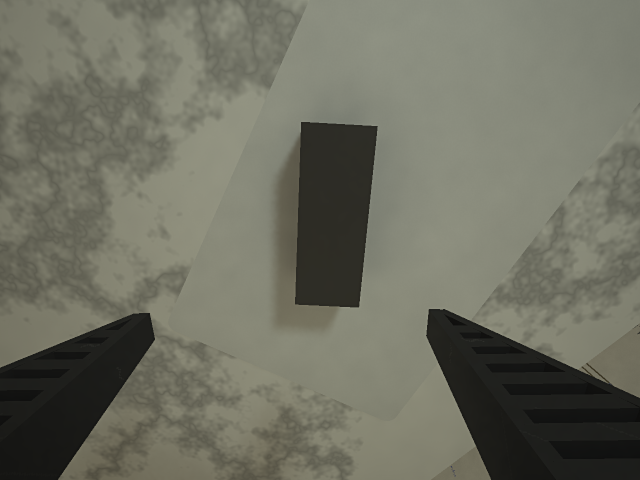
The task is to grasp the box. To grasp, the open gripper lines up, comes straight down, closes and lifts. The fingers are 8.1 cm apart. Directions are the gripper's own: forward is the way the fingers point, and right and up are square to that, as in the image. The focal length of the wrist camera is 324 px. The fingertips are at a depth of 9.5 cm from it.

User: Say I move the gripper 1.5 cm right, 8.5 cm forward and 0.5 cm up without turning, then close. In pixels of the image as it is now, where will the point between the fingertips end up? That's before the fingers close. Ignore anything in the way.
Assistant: [331, 227]

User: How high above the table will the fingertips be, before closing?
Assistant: 4.4 cm

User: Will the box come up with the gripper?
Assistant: No

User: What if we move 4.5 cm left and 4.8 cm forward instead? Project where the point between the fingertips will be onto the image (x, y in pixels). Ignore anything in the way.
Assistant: [197, 264]

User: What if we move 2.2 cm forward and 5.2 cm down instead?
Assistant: [300, 404]

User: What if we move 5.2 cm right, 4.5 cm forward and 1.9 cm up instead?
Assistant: [424, 219]

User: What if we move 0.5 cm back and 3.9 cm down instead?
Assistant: [293, 438]
